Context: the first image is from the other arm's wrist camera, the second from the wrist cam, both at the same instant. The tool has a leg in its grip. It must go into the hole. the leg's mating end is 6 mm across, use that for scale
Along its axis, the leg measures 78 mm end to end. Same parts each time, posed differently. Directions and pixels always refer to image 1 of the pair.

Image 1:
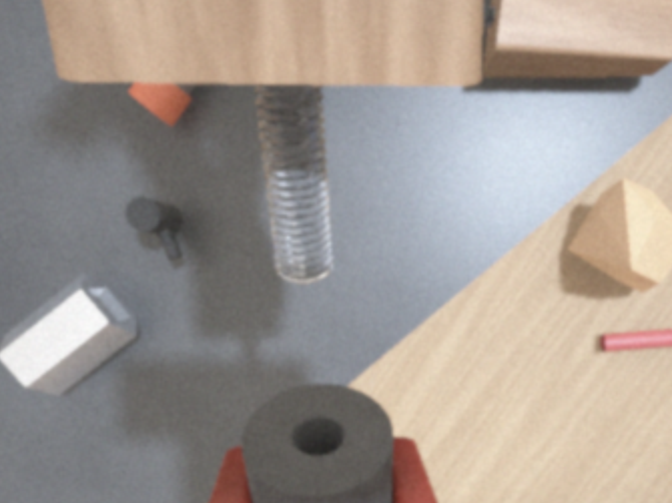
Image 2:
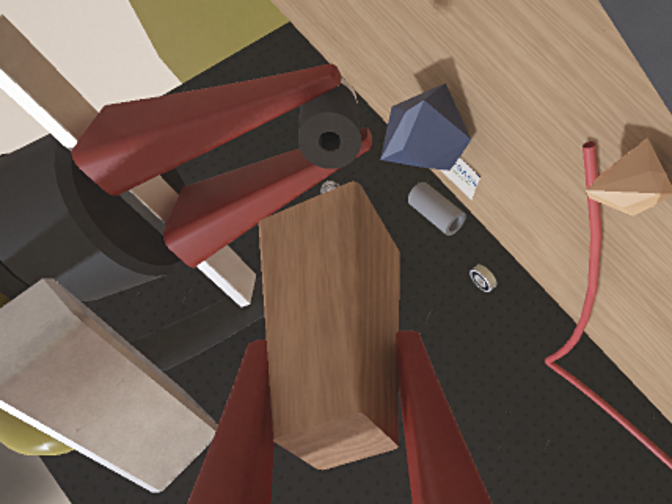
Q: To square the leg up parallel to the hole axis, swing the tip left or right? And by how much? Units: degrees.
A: 0°
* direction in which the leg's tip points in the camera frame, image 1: [-0.05, 0.73, 0.68]

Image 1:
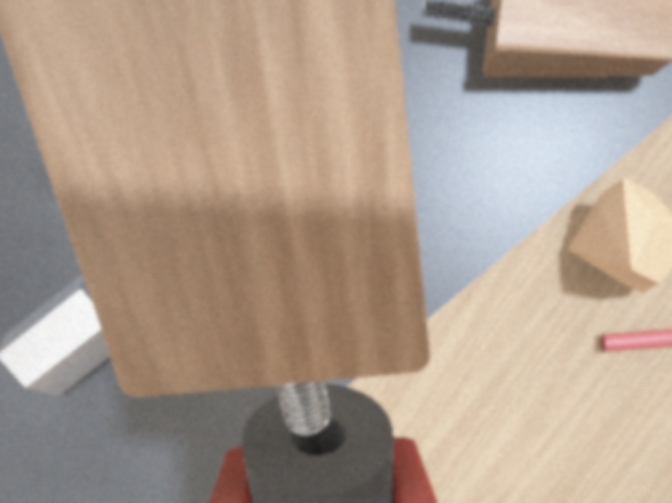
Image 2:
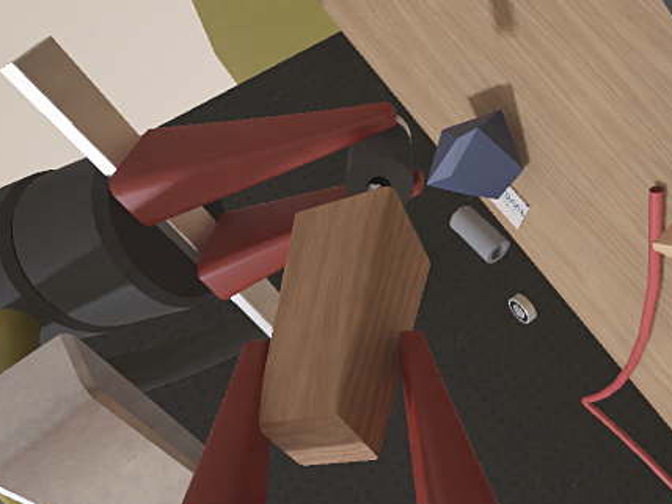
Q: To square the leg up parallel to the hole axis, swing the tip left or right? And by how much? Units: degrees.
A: left, 3°
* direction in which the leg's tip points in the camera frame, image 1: [0.00, 0.65, 0.76]

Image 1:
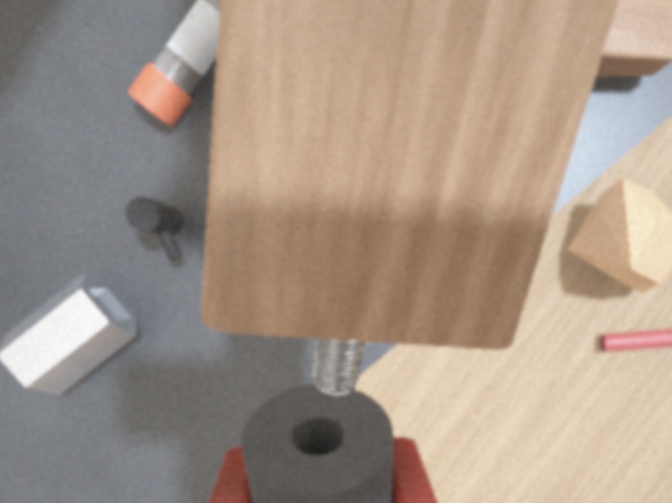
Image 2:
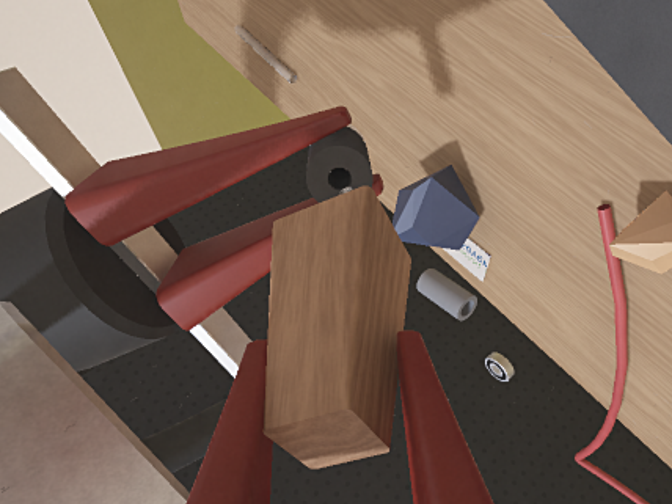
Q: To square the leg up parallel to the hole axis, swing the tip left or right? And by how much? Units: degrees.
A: right, 8°
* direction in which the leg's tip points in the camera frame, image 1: [-0.20, 0.61, 0.76]

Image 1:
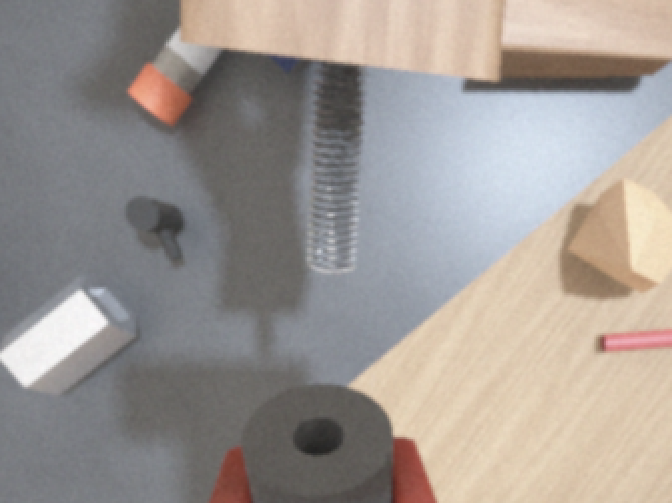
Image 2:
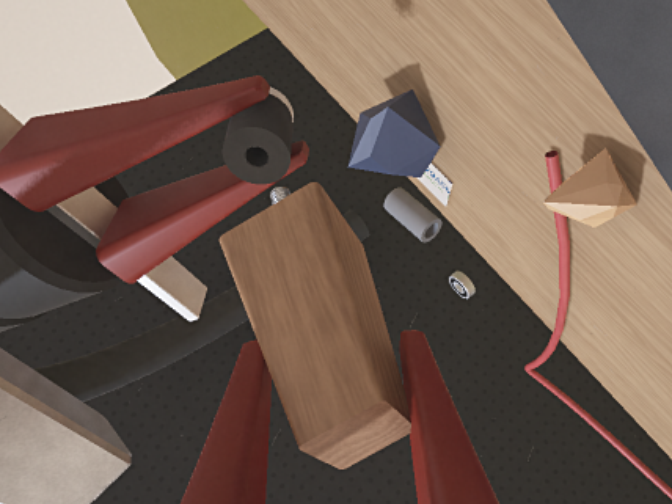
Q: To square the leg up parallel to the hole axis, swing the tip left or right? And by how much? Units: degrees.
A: right, 6°
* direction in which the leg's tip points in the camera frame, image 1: [-0.11, 0.86, 0.49]

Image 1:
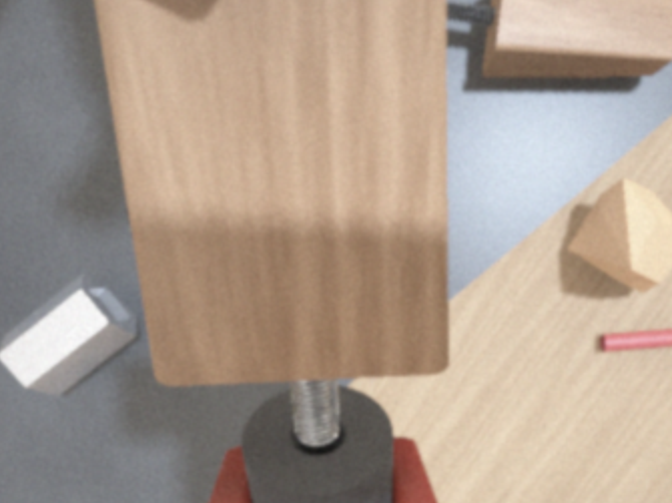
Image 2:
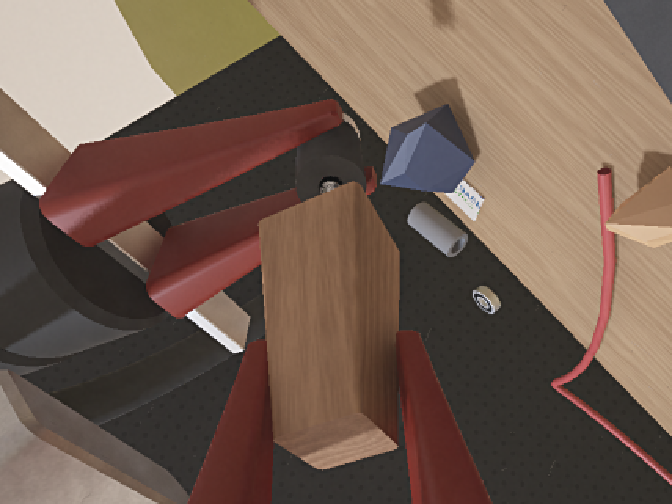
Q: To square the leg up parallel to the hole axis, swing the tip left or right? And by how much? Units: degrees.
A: 0°
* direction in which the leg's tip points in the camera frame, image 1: [-0.05, 0.72, 0.70]
